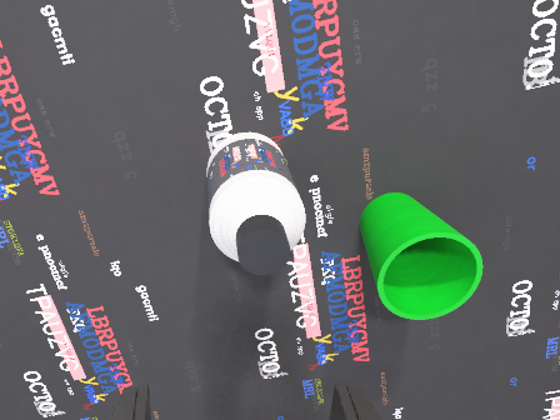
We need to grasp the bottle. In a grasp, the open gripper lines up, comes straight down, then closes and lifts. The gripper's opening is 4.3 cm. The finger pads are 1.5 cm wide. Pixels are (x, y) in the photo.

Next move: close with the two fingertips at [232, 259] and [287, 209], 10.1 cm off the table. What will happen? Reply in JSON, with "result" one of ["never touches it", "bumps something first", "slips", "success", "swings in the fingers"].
{"result": "success"}
